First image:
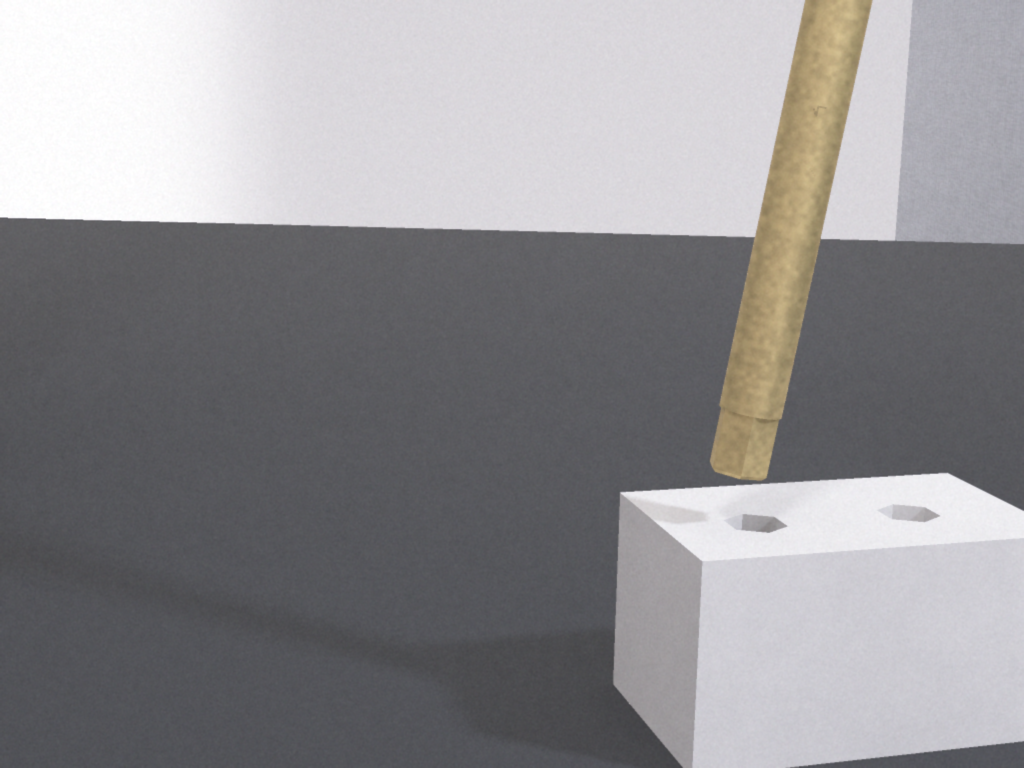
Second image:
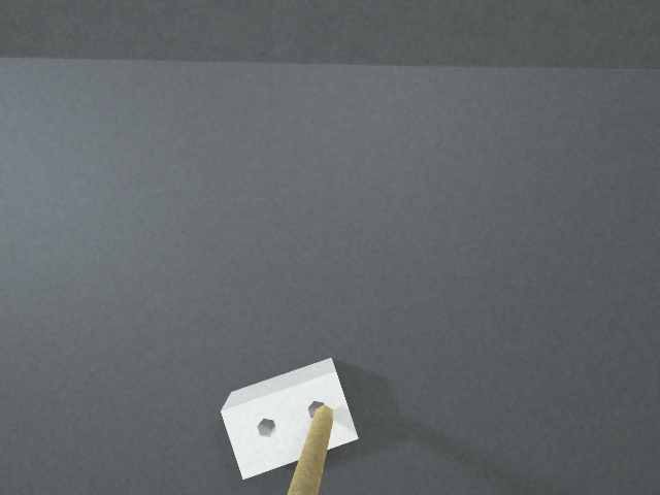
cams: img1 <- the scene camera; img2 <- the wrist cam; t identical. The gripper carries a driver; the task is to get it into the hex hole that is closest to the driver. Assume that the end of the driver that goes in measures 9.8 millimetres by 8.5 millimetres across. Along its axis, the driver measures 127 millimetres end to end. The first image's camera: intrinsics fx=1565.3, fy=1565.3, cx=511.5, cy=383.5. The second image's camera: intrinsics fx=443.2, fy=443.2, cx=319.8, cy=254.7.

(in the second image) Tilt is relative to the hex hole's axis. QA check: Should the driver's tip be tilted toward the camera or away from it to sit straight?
The tip should be tilted 2° away from the camera.
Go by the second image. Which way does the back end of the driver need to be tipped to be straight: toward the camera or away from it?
The back end needs to be tipped toward the camera.
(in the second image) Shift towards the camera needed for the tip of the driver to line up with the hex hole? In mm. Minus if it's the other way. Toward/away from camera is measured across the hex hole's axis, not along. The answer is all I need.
-0.4
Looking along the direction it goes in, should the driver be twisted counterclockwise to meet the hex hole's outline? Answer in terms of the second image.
Yes.
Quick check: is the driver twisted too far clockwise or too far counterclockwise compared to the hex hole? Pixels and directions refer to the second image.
clockwise
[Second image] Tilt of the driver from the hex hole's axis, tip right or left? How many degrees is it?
Right, 10 degrees
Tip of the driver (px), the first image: [737, 473]
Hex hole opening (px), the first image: [755, 523]
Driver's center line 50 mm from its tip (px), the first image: [805, 156]
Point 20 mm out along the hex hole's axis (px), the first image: [762, 400]
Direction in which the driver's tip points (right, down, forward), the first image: [-0.18, 0.97, 0.16]
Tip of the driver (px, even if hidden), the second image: [324, 413]
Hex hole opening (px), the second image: [317, 410]
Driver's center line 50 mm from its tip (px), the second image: [311, 464]
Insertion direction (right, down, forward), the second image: [-0.05, 0.03, 1.00]
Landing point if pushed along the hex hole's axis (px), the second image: [323, 408]
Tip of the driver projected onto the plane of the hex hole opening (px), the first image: [734, 524]
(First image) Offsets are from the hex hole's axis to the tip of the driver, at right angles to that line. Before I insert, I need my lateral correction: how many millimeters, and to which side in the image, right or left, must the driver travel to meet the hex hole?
3.3 mm, right
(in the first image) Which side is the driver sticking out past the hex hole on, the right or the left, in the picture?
left
